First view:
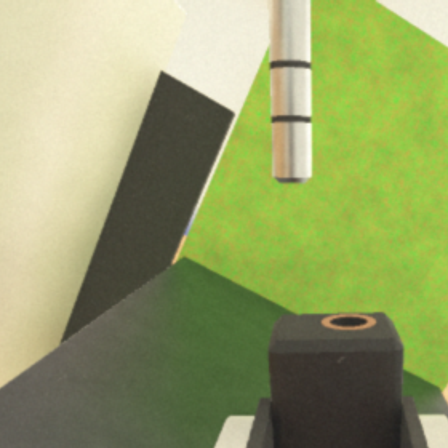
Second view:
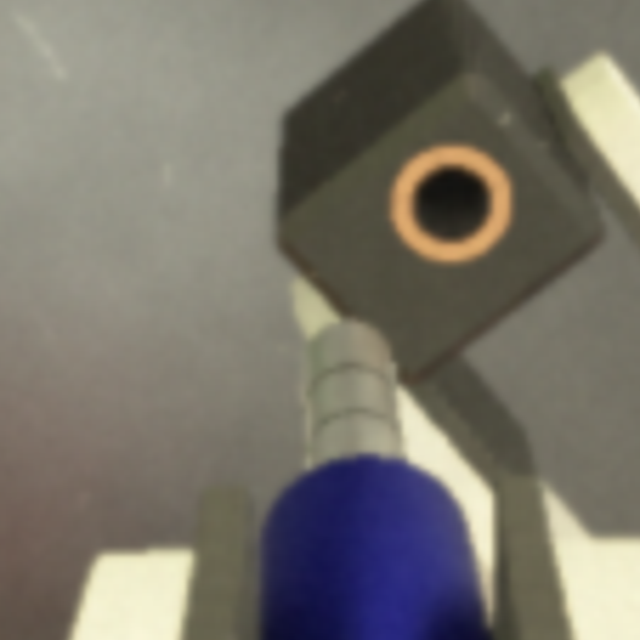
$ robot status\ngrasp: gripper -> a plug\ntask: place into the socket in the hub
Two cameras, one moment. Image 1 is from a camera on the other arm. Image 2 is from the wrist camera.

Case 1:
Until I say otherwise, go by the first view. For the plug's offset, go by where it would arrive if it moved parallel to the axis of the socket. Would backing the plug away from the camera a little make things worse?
Yes
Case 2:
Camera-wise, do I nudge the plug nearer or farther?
nearer
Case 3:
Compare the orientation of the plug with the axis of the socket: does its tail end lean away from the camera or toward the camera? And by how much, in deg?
0°
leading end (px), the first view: [292, 182]
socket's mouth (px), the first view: [348, 321]
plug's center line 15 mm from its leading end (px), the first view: [290, 81]
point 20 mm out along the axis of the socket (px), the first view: [348, 205]
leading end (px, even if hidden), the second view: [346, 357]
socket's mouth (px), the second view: [451, 203]
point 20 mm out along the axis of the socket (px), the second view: [469, 289]
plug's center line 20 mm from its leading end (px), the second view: [358, 477]
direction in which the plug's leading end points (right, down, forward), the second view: [-0.04, -0.39, 0.92]
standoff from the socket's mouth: 23.5 mm
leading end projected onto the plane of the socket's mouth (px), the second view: [342, 248]
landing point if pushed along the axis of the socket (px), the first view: [297, 318]
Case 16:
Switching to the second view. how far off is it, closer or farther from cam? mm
farther, 2.7 mm
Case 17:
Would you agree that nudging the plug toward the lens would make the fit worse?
No
